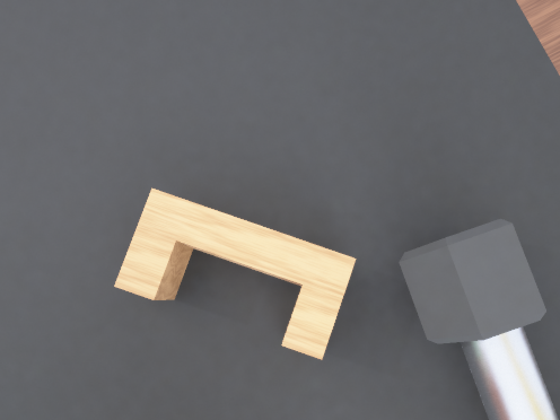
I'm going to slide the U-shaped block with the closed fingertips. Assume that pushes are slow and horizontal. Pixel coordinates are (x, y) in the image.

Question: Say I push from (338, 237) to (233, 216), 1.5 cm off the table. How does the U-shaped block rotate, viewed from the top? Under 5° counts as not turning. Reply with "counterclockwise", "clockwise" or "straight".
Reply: straight
